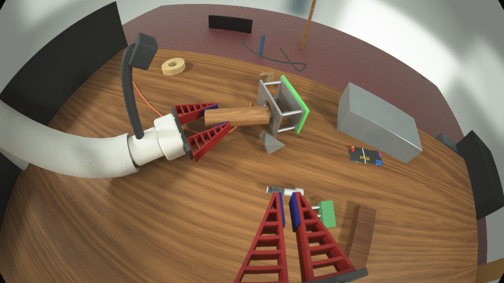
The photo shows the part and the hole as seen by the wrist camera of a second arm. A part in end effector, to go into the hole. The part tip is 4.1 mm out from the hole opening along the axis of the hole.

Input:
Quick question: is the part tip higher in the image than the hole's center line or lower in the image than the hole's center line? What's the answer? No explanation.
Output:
lower
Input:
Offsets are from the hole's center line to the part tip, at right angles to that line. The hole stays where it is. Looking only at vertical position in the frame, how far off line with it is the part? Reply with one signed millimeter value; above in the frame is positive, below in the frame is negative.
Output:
-10 mm
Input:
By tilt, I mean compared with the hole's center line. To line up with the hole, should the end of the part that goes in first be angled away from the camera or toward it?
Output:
away
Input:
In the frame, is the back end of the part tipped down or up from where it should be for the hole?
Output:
up
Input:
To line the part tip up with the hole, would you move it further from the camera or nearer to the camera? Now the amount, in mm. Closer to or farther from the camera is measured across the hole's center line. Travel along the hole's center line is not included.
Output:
Unclear from this view: somewhere between 4 mm nearer and 14 mm further. I'd look again from closer, or from another side.
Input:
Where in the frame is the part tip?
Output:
(267, 115)
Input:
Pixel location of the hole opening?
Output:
(267, 108)
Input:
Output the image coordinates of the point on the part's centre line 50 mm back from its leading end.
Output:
(235, 116)
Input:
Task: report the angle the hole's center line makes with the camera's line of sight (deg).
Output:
68.4°
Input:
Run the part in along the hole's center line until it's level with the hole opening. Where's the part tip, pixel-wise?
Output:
(269, 114)
